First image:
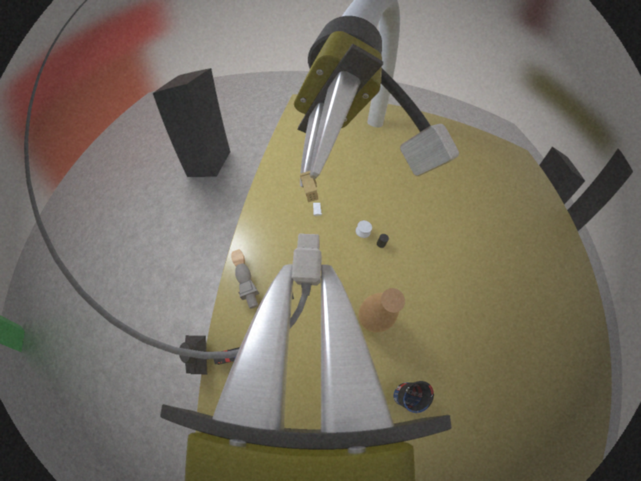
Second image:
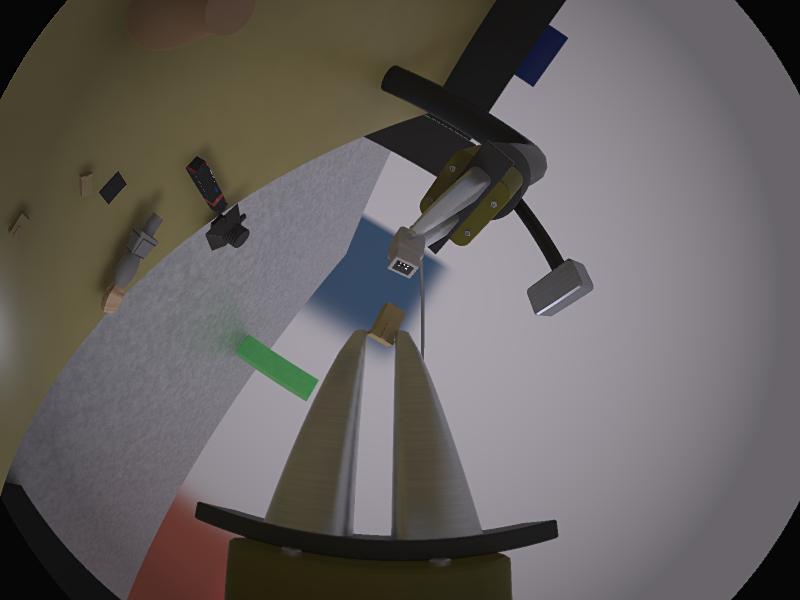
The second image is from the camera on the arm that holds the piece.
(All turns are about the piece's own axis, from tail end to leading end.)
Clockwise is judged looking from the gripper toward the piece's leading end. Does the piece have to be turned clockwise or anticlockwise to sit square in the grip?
Anticlockwise
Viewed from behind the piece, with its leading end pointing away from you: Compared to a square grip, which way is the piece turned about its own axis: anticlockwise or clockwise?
Clockwise
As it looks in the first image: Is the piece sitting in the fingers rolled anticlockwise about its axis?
Yes
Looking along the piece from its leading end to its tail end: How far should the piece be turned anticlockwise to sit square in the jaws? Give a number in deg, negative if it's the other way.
-27
